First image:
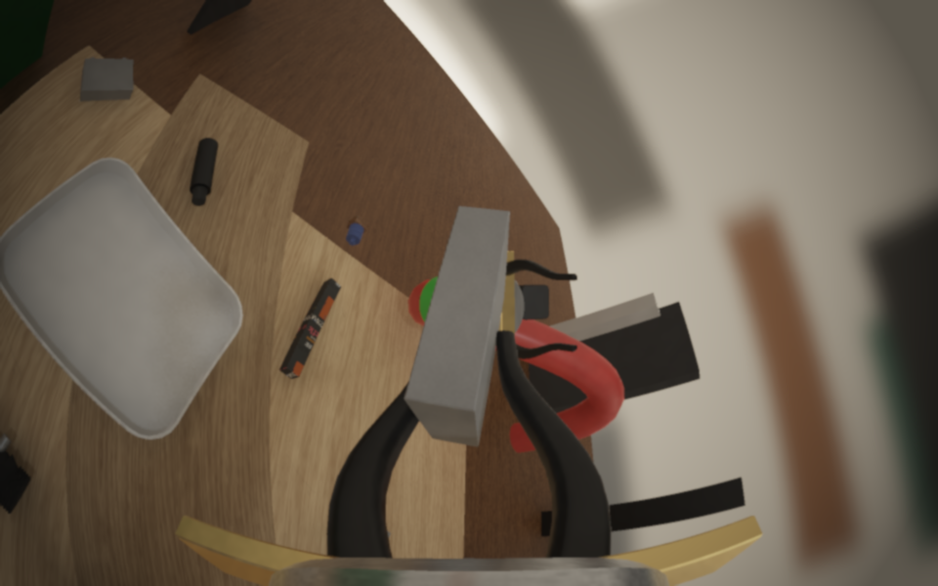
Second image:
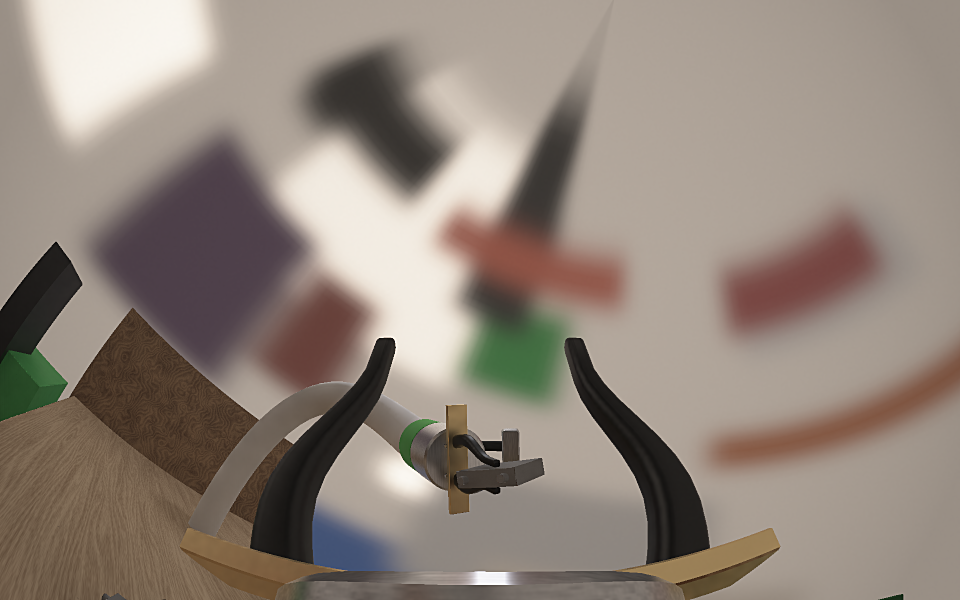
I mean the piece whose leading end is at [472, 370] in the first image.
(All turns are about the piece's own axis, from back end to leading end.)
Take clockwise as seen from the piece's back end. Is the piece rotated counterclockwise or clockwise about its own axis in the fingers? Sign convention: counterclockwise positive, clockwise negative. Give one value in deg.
-10.6
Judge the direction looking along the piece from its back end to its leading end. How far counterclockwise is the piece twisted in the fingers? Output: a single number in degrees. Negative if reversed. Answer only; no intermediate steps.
-10.6
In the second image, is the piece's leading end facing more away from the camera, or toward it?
toward
